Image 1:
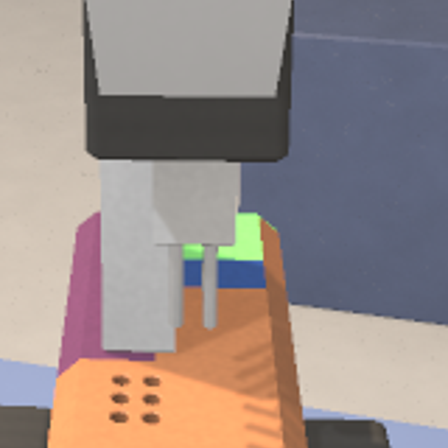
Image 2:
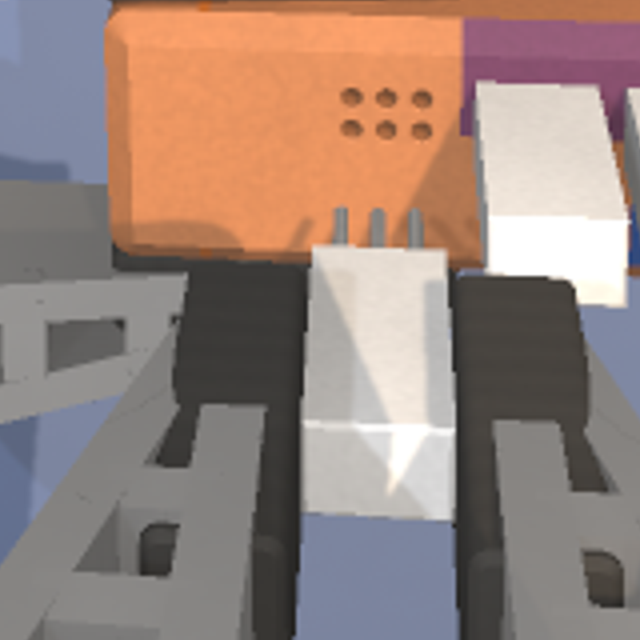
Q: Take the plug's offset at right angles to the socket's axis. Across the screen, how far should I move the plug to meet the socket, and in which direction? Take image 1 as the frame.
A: 4.4 mm to the left
